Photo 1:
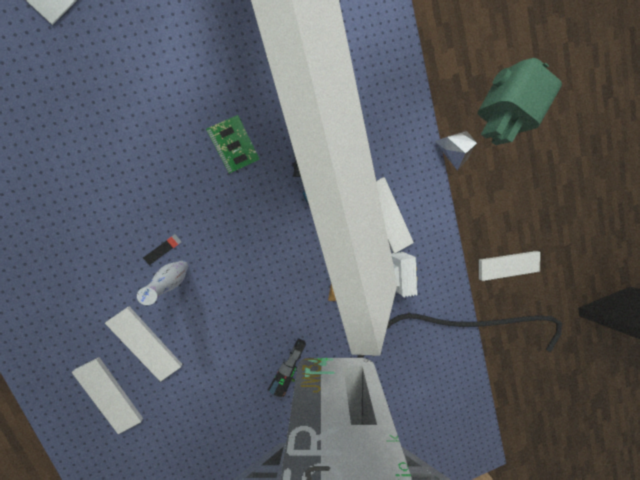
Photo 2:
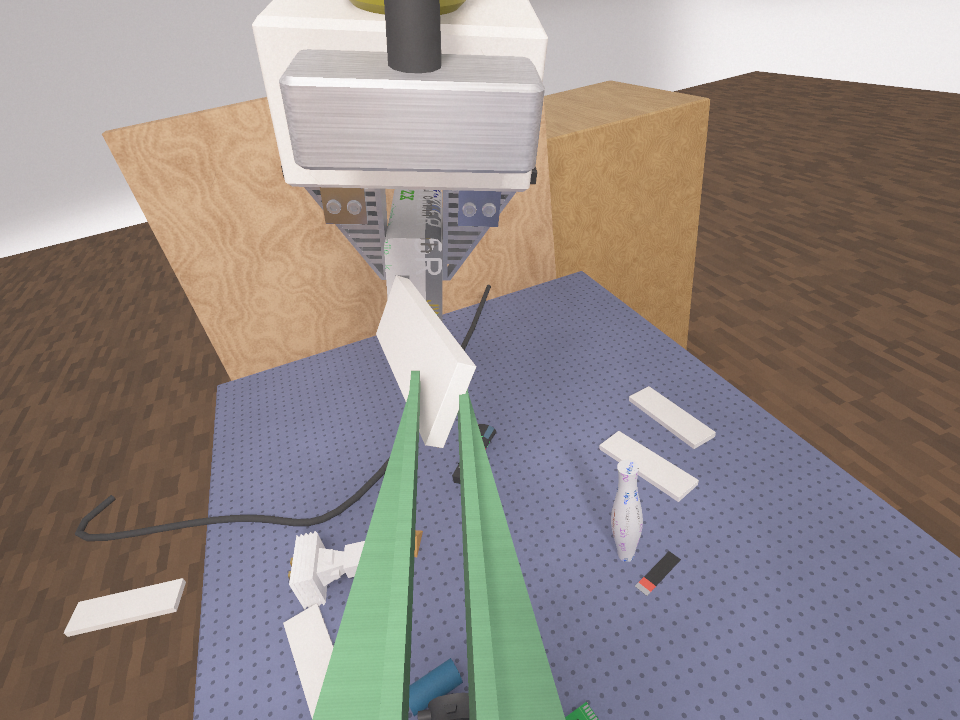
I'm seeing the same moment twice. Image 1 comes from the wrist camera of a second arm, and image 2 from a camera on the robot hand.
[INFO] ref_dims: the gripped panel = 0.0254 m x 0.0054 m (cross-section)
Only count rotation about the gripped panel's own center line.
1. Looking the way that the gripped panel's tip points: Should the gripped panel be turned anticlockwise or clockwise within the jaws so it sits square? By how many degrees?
21 deg anticlockwise
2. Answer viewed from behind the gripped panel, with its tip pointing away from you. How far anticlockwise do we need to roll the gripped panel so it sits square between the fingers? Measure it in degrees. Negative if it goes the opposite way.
21
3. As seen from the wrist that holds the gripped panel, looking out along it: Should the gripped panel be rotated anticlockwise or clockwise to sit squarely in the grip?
Anticlockwise
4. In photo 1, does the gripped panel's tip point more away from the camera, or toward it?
Away
